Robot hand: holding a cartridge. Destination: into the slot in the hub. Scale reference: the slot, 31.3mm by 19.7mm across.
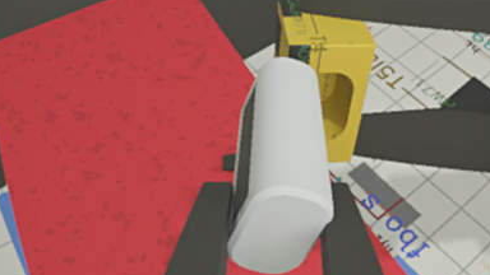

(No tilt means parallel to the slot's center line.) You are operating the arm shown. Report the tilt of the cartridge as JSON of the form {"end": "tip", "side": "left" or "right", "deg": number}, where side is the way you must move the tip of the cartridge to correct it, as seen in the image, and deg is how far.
{"end": "tip", "side": "left", "deg": 5}
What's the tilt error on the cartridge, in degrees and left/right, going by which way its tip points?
5° right
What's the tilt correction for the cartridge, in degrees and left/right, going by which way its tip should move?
5° left
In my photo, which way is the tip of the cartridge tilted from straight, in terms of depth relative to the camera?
Away from the camera
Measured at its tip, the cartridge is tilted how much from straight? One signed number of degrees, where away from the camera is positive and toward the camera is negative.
+7°
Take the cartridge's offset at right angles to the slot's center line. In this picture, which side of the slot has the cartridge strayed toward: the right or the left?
It has strayed toward the left.
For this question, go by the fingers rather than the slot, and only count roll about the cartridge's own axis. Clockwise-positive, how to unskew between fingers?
-21°
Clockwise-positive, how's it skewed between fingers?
+21°
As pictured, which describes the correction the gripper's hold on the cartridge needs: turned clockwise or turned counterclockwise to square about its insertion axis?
It needs to be turned counterclockwise.
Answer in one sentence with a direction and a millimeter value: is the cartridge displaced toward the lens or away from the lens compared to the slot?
It is displaced 12.7 mm toward the lens.
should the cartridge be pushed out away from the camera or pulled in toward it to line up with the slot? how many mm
pushed out away from the camera, 12.7 mm
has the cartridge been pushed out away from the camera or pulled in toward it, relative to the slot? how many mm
pulled in toward the camera, 12.7 mm
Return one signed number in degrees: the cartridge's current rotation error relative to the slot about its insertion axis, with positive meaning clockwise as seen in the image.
17
